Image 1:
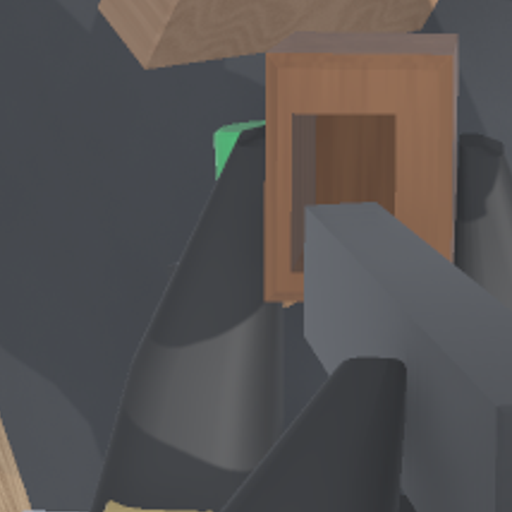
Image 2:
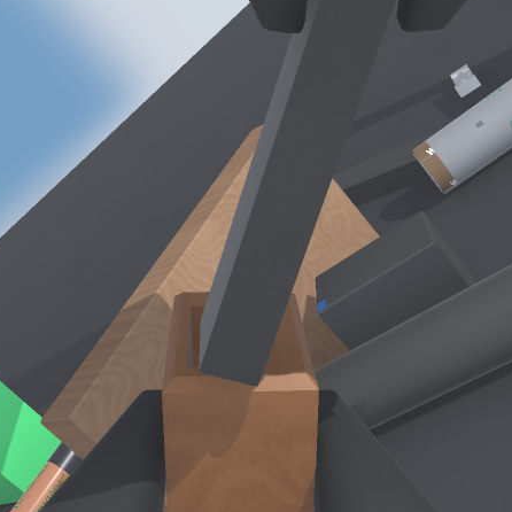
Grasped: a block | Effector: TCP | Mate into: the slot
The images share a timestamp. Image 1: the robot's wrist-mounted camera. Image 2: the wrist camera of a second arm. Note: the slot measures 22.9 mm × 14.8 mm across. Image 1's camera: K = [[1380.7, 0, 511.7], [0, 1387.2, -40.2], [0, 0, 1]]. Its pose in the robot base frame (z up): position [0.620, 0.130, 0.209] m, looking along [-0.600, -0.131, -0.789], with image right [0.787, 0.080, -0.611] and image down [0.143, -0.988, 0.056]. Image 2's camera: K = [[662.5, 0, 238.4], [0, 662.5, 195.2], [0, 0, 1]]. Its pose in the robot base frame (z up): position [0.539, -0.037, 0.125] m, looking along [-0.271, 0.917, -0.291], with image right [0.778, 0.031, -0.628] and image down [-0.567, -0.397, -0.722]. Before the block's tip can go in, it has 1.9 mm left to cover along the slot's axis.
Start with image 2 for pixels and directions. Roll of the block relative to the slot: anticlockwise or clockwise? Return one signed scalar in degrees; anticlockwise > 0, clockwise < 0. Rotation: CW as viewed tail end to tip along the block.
0
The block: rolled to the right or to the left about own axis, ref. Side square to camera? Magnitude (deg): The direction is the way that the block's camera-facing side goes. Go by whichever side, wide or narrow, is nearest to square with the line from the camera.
Right, 11°
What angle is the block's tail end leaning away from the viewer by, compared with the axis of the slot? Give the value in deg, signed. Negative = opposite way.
+2
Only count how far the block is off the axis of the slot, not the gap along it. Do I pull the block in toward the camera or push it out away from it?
Push it out away from the camera, 10.1 mm.
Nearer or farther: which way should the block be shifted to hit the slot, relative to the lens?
Farther
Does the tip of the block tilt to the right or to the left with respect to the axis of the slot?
Left
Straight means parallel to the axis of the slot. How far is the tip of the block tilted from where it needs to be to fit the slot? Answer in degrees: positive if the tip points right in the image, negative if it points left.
-17°
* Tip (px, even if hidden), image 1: (339, 267)
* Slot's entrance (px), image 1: (343, 193)
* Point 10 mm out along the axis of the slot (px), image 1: (335, 210)
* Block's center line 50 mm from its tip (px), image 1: (432, 372)
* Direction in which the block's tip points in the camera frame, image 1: [-0.32, -0.01, 0.95]
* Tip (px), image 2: (226, 353)
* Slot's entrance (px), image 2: (227, 333)
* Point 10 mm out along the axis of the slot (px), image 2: (226, 286)
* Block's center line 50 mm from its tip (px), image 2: (317, 82)
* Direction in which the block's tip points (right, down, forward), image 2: [-0.29, 0.92, 0.26]
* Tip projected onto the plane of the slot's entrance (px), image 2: (226, 362)
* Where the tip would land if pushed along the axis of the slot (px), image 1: (340, 264)
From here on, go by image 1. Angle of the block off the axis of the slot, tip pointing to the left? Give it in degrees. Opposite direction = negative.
+18
